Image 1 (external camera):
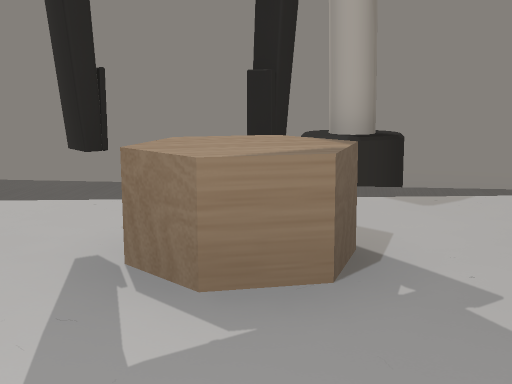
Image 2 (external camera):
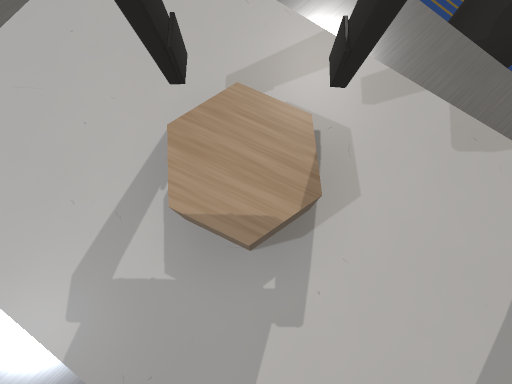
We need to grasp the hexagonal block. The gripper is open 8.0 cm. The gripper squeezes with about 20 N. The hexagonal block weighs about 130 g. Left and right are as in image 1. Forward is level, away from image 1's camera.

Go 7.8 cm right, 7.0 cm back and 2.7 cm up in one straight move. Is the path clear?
Yes.
